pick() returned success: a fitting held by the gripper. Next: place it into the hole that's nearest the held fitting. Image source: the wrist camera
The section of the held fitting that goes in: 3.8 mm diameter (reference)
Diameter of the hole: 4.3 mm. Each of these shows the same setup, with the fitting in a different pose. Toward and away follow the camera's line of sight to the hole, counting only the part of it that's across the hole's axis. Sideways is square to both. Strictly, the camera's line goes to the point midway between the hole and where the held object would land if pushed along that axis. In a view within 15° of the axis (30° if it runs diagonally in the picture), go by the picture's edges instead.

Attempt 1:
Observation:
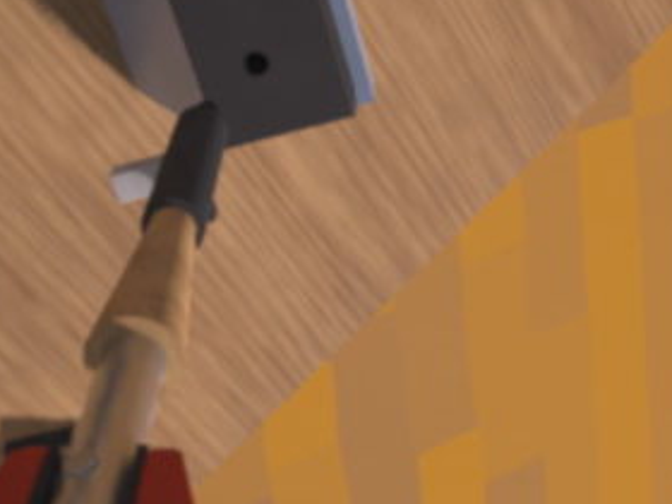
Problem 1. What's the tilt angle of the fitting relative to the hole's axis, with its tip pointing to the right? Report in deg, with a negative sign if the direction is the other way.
-1

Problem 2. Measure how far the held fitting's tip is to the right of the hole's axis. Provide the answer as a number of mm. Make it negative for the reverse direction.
-5
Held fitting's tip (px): [206, 112]
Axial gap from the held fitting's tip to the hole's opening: 21 mm

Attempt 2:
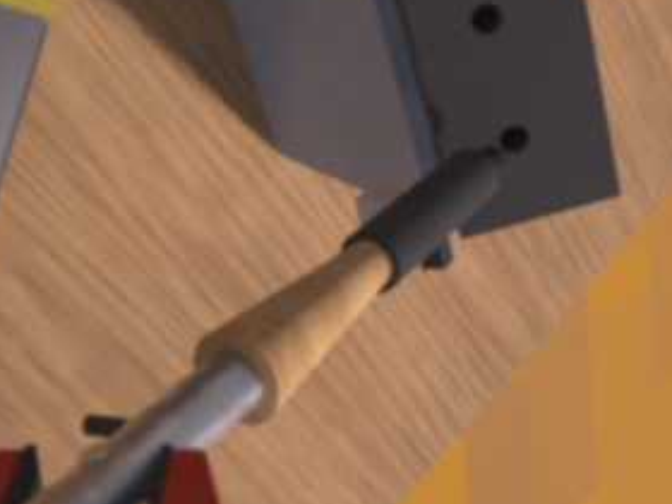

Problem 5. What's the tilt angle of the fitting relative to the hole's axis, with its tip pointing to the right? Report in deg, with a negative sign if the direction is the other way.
28

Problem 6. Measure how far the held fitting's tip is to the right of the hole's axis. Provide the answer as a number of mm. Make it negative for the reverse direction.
-4

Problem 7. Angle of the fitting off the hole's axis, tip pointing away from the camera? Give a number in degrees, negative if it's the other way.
20
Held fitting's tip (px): [491, 158]
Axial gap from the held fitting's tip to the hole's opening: 3 mm

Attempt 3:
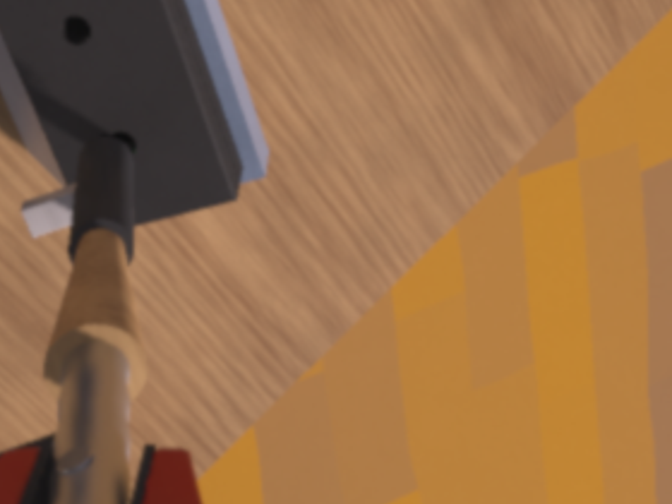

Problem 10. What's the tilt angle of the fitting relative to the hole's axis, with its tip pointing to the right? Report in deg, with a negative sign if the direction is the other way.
-8

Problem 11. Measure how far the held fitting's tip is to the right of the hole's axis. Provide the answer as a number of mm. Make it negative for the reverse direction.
-2

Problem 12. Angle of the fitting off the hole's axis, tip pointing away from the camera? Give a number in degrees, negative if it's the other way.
8
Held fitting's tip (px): [106, 145]
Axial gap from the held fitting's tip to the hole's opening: 0 mm

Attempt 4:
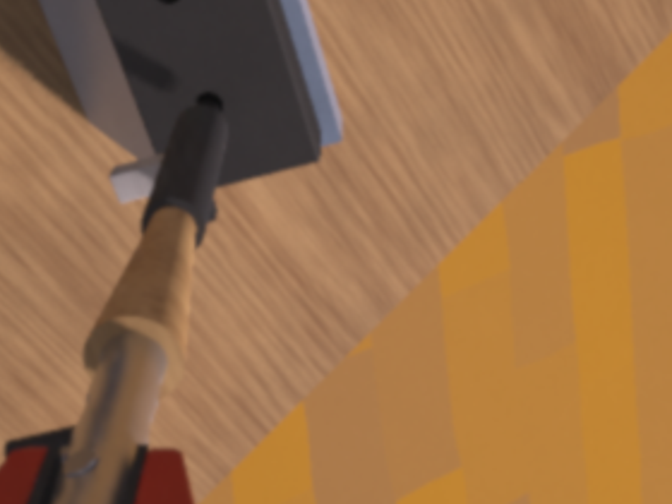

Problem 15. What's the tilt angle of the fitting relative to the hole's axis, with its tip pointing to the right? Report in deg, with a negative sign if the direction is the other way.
0

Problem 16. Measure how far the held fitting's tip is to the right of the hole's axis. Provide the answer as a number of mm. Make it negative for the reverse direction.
0

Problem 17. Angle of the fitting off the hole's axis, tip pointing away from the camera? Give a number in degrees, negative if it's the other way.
0
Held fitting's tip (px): [206, 112]
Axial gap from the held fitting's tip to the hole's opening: 3 mm
